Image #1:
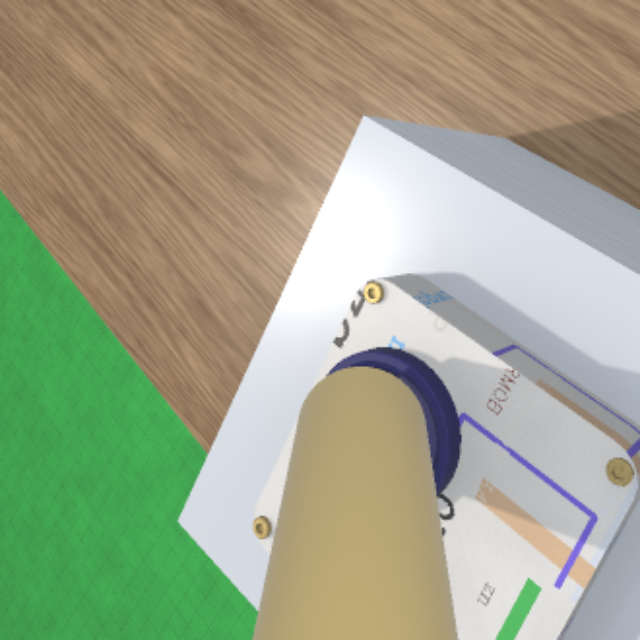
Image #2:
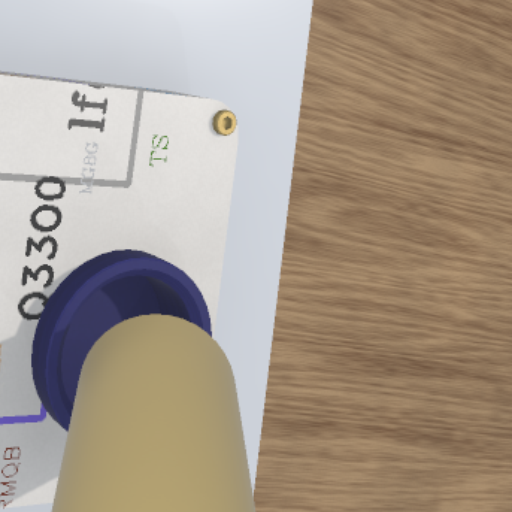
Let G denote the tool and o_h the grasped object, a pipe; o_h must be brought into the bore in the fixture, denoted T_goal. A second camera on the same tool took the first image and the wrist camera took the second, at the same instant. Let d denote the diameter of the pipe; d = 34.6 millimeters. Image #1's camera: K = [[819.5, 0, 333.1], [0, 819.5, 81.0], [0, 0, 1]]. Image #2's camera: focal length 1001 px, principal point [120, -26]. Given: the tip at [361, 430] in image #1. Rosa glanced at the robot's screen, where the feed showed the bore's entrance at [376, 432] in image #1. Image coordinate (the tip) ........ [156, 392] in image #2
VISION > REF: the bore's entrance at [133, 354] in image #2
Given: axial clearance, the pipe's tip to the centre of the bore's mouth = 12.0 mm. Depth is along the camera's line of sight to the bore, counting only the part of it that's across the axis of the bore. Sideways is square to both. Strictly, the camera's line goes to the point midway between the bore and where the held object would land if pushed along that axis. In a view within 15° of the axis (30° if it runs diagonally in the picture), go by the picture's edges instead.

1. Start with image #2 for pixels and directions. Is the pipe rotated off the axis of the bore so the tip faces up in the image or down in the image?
Up
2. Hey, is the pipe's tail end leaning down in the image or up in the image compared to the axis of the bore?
Down
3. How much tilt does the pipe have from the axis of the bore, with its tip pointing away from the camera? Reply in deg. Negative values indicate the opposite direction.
25
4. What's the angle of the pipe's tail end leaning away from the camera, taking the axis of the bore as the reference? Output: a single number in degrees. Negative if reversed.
-25
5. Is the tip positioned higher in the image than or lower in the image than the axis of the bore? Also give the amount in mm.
Lower, 4 mm
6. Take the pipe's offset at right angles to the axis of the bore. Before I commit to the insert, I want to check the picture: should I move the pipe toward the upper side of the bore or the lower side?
Move it toward the upper side in the picture.
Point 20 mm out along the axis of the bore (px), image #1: [338, 451]
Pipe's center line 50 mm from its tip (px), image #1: [358, 538]
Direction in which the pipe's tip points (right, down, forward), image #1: [0.05, -0.02, 1.00]
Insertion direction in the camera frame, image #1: [0.55, 0.12, 0.83]
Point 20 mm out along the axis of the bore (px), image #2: [179, 385]
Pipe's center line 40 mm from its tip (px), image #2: [154, 489]
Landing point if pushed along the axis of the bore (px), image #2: [130, 373]
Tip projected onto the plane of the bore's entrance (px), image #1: [383, 420]
